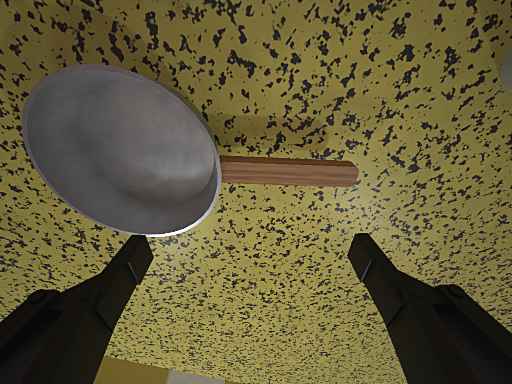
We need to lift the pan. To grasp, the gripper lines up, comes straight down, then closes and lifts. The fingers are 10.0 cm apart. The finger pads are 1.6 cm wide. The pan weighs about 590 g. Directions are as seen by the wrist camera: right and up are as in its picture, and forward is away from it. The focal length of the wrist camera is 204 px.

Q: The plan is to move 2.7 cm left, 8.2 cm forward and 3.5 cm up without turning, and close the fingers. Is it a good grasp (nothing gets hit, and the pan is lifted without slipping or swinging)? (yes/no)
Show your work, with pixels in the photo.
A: Open fingertips: (167, 182) and (278, 182)
Their height above the table: 5.0 cm
Way in: clear.
Between the pads: nothing. They close 0.4 cm short of it.
Answer: no

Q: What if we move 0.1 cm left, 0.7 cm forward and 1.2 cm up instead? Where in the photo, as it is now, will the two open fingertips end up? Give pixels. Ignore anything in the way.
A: (154, 219) and (342, 218)

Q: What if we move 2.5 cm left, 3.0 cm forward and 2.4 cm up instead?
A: (134, 196) and (290, 196)

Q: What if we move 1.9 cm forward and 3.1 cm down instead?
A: (167, 289) and (335, 287)
